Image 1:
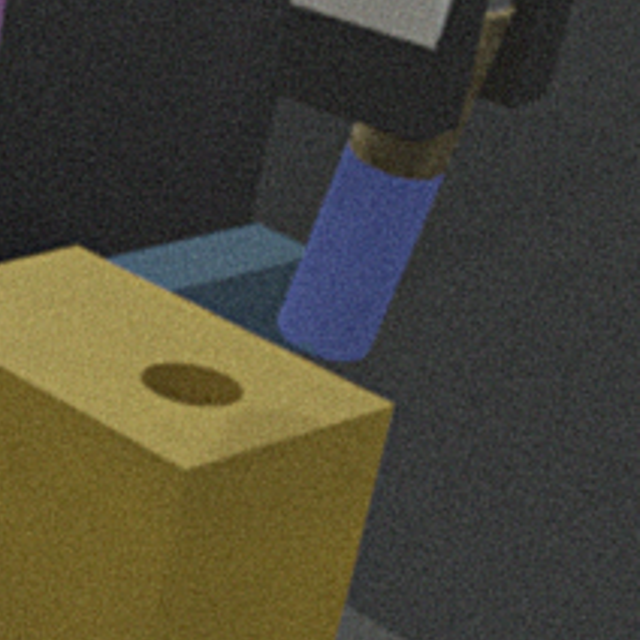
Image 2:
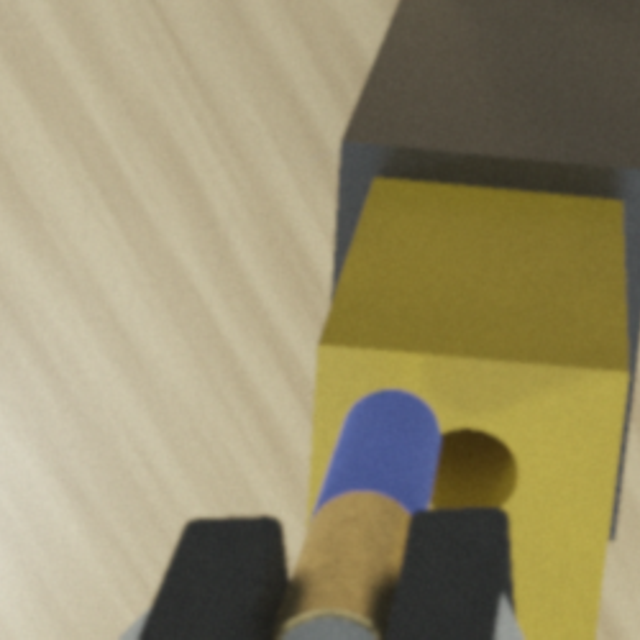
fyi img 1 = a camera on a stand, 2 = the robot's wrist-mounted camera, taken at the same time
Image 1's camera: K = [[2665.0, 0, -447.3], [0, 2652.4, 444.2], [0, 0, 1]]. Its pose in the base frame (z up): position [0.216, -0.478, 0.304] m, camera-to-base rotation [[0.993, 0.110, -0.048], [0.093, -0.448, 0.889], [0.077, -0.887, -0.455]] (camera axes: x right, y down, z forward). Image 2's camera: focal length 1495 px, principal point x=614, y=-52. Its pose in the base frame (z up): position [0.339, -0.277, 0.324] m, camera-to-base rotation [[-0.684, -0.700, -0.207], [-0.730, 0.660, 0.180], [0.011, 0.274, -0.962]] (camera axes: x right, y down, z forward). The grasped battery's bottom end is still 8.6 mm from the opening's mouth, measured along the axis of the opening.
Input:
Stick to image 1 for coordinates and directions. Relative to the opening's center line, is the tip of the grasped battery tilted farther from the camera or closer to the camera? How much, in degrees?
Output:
6 degrees farther

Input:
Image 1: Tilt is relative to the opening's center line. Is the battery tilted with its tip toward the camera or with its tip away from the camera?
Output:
It's tilted 6° with its tip away from the camera.

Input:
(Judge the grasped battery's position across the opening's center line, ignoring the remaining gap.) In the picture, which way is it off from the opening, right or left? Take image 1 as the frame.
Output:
right

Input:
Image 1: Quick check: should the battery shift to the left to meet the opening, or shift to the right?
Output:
It should shift to the left.

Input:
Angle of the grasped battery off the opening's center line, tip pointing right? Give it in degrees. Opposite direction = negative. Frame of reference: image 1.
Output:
-8

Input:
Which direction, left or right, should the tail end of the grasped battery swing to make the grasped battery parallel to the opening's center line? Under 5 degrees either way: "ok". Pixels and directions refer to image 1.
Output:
left
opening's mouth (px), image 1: x=191, y=384
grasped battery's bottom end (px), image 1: x=322, y=337
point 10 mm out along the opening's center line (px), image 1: x=208, y=305
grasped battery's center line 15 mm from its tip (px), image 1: x=368, y=225
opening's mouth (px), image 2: x=466, y=473
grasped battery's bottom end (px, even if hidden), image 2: x=391, y=434
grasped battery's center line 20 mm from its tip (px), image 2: x=367, y=525
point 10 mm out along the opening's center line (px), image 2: x=459, y=530
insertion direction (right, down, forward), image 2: [-0.01, -0.27, 0.96]
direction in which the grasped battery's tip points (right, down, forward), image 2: [-0.04, -0.10, 0.99]
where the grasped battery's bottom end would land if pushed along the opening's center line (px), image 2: x=401, y=389
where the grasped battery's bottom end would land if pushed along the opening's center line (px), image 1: x=306, y=405

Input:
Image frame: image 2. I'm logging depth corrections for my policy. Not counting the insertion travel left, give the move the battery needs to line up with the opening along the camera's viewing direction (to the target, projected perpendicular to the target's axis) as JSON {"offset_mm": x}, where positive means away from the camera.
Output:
{"offset_mm": 9.4}

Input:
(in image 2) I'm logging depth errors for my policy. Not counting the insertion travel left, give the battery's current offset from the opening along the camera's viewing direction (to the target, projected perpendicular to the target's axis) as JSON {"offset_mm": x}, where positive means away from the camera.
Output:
{"offset_mm": -9.4}
